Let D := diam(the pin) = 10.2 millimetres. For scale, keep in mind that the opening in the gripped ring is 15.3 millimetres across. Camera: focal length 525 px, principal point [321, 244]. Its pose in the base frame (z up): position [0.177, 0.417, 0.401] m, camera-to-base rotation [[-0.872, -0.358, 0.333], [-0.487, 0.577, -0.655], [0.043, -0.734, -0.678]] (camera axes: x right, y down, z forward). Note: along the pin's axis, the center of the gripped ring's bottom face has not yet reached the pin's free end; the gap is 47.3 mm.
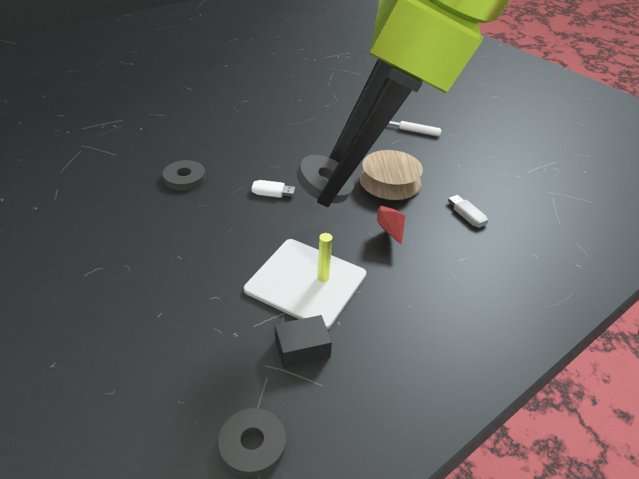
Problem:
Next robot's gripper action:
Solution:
Swing the gripped ring's rear end 21° left, pivoting on its lower end. Shift the gripped ring 5 mm right and 9 mm towards the camera. Then push it straight on.
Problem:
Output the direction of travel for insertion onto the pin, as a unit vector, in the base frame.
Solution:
[0.00, 0.00, -1.00]
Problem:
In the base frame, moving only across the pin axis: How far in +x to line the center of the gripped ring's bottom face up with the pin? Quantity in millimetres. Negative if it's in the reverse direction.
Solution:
-8
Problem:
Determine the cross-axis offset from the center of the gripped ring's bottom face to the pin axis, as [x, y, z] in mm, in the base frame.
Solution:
[-8.0, 5.6, 0.0]
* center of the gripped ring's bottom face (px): [323, 182]
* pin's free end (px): [325, 237]
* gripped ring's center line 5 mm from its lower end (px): [325, 178]
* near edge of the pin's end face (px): [325, 241]
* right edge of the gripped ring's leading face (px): [349, 192]
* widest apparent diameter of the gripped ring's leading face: 57 px
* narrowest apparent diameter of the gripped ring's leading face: 33 px
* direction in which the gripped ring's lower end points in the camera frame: [-0.39, 0.64, 0.66]
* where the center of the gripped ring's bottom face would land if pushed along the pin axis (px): [320, 229]
